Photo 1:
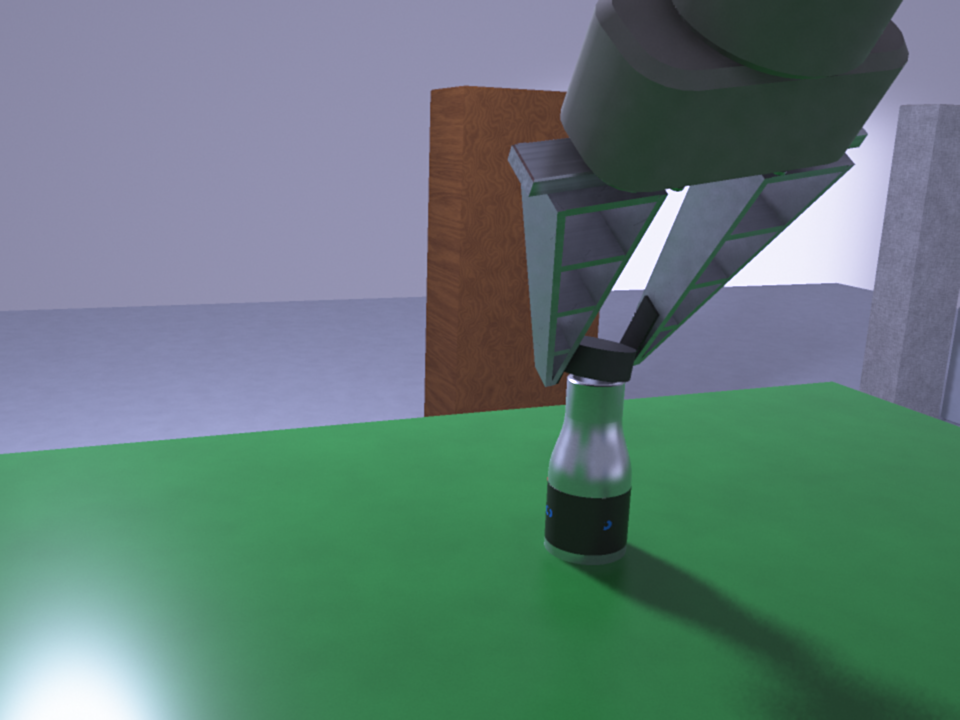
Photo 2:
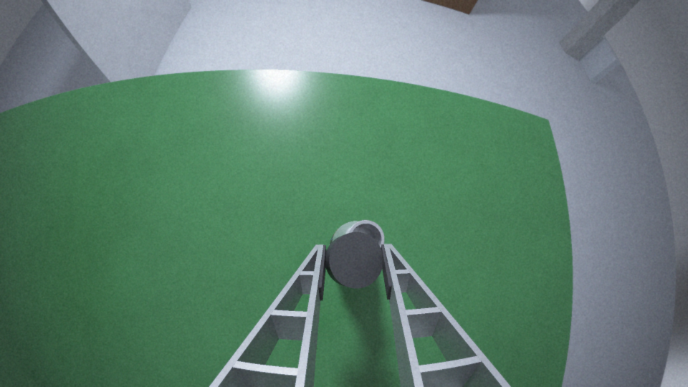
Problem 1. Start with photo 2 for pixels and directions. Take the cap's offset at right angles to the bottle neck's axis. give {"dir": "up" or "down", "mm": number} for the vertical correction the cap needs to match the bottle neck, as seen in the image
{"dir": "up", "mm": 12.5}
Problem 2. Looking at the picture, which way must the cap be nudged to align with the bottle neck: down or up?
Up
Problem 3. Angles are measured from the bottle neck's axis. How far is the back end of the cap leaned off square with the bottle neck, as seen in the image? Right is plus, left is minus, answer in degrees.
9°
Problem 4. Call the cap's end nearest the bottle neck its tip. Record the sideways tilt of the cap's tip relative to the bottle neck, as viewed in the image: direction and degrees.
Left, 9°
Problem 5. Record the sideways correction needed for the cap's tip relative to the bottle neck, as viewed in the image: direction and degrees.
Right, 9°
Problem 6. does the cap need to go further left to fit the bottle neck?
no
